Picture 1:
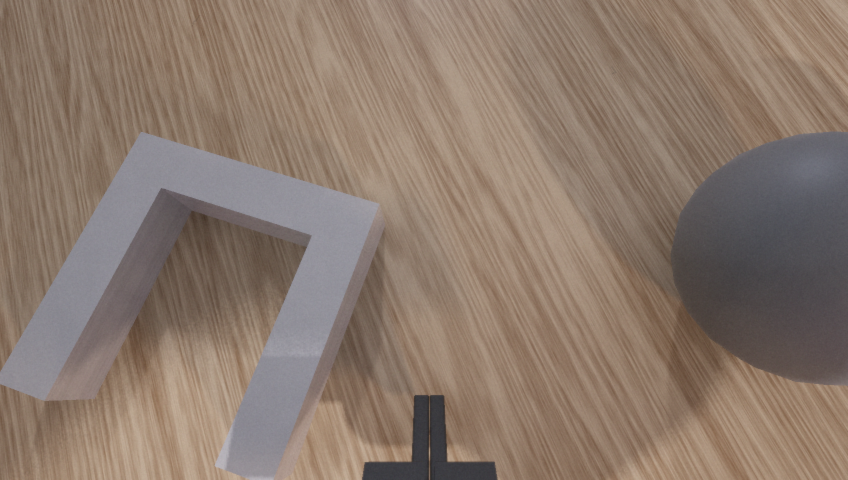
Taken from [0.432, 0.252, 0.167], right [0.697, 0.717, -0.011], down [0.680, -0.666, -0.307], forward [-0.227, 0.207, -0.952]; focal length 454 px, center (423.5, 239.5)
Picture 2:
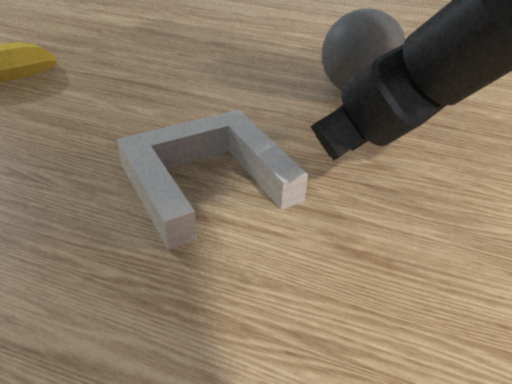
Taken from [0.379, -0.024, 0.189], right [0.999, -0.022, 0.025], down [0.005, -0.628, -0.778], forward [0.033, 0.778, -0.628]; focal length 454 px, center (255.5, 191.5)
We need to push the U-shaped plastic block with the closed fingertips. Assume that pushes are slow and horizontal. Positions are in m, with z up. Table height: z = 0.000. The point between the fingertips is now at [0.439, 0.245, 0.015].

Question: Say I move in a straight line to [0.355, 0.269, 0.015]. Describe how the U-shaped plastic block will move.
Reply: It slides, and turns counterclockwise by about 25° (seen from above).

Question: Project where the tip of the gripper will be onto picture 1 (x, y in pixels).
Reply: [315, 194]

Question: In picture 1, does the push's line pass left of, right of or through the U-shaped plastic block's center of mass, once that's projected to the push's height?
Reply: Right of it

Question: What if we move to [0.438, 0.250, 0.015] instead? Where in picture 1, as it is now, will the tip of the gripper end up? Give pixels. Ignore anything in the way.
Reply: [438, 402]

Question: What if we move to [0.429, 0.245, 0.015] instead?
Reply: [407, 394]
